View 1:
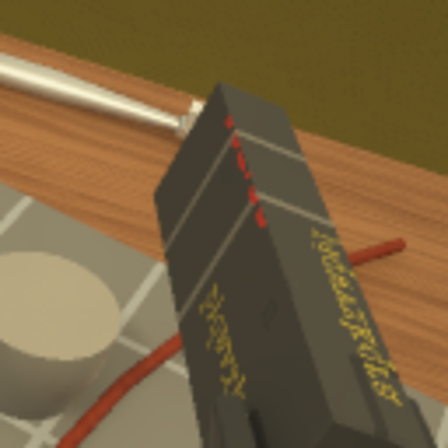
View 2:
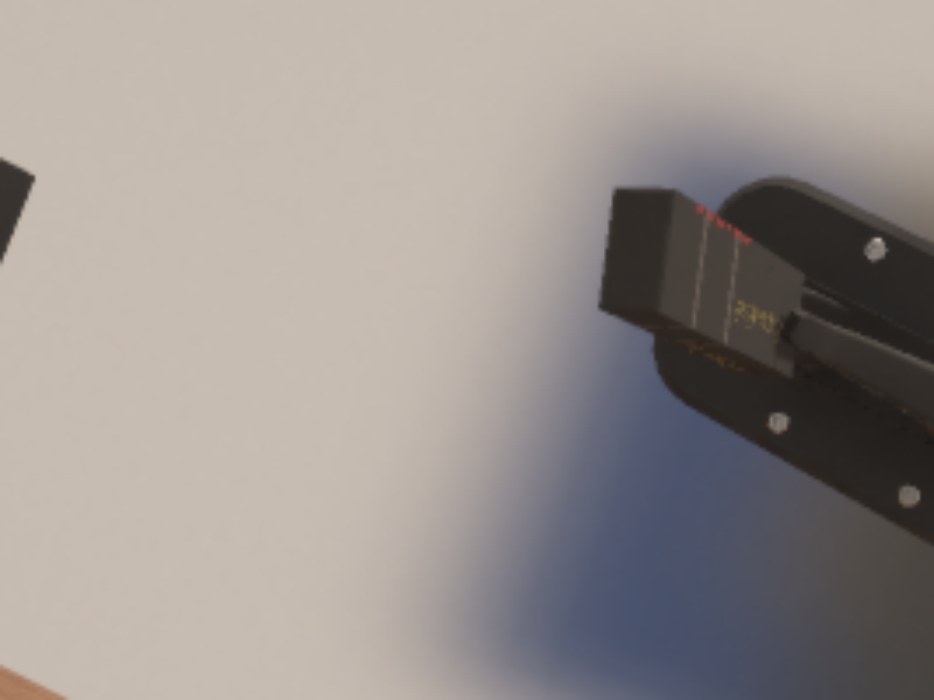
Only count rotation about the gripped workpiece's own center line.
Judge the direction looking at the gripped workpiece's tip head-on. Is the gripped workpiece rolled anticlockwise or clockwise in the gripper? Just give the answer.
anticlockwise

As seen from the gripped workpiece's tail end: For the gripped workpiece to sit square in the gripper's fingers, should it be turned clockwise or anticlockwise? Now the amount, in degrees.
anticlockwise, 24°
